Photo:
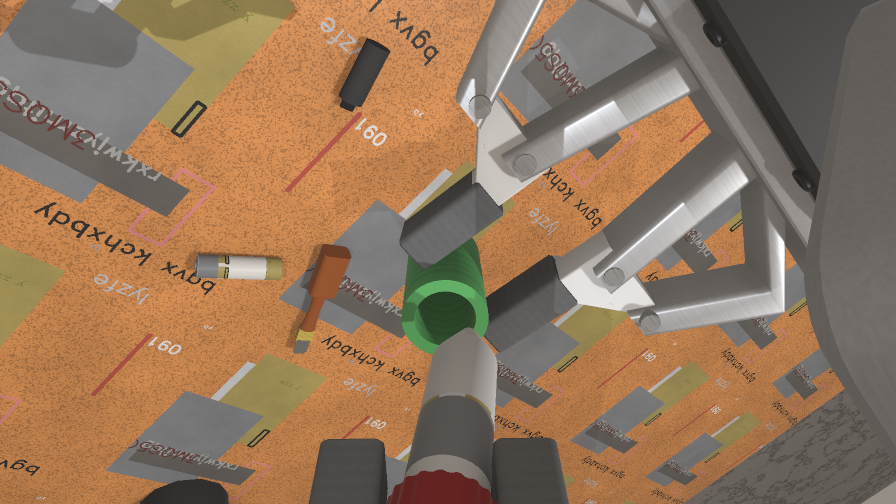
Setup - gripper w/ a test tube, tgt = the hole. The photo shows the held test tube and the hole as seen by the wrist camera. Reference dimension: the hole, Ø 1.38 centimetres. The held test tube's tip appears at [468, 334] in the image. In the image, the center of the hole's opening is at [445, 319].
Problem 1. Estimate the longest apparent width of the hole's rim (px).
62
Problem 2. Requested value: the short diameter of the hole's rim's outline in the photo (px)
54
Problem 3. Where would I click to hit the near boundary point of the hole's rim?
[443, 291]
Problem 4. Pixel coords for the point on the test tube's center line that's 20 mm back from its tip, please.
[460, 390]
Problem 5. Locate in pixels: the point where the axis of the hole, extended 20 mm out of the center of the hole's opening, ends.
[446, 371]
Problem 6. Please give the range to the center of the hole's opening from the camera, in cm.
13.6 cm
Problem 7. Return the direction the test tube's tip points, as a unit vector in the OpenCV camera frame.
[0.11, -0.38, 0.92]
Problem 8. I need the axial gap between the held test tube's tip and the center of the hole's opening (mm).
6.1
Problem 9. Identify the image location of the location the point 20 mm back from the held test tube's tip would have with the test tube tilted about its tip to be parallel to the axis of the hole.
[473, 391]
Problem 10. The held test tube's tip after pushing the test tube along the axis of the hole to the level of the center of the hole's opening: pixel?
[467, 319]
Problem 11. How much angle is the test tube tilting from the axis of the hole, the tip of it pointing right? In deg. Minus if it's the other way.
7
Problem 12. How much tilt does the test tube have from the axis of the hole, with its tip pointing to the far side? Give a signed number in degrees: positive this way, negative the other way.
1
